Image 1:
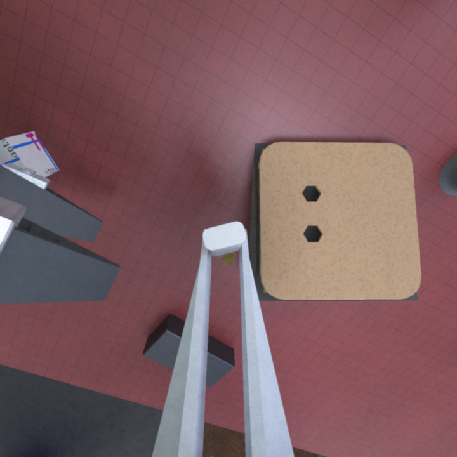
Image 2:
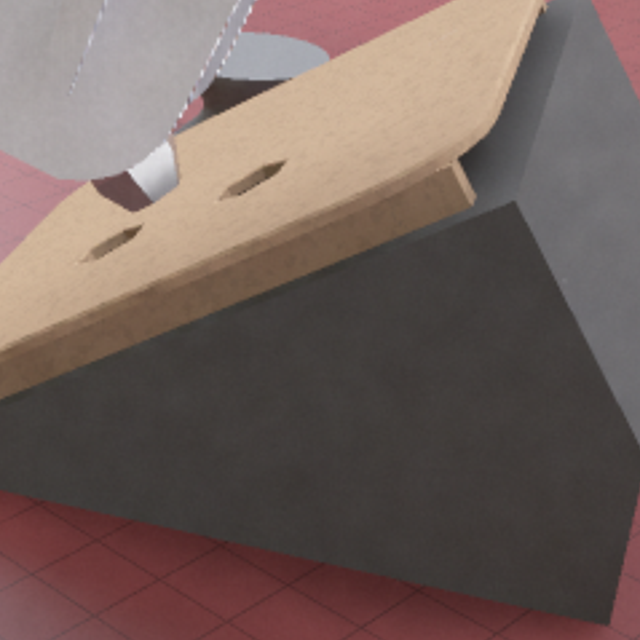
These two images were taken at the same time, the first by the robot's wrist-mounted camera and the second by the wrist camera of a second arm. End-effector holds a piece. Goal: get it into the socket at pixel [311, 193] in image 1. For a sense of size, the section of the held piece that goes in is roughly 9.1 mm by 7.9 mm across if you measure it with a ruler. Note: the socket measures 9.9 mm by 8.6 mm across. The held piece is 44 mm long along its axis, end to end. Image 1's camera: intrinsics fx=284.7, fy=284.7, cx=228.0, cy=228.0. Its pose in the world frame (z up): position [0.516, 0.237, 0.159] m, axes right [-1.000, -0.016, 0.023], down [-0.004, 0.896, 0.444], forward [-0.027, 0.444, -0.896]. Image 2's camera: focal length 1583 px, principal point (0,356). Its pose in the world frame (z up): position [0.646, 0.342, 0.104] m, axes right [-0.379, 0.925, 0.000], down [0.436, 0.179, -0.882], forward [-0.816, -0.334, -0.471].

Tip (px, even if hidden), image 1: (225,250)
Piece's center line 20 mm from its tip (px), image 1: (225,245)
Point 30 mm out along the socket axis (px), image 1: (334,175)
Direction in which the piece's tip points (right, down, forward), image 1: [0.00, 0.18, 0.98]
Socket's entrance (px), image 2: (110,244)
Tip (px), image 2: (156,195)
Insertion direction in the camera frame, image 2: [0.50, 0.84, 0.21]
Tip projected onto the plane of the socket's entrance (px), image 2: (217,303)
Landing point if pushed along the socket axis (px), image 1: (225,251)
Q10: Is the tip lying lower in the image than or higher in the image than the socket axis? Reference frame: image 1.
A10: Lower
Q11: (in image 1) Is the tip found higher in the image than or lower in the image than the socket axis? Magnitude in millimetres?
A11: 30.0 mm lower
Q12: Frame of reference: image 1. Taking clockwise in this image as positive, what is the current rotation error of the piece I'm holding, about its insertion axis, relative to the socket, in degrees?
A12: -14.4°
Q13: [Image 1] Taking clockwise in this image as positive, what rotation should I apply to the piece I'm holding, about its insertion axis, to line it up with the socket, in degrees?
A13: +14.4°
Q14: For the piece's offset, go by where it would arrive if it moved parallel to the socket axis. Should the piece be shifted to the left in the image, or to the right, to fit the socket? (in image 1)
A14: It should be shifted to the right.
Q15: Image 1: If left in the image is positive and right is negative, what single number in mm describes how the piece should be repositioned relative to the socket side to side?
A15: -44.3 mm
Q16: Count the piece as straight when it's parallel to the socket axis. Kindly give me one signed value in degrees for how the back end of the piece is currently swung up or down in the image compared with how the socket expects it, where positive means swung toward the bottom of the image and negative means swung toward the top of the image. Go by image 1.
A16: -3.6°
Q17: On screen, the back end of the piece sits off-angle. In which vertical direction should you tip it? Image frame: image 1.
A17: Down
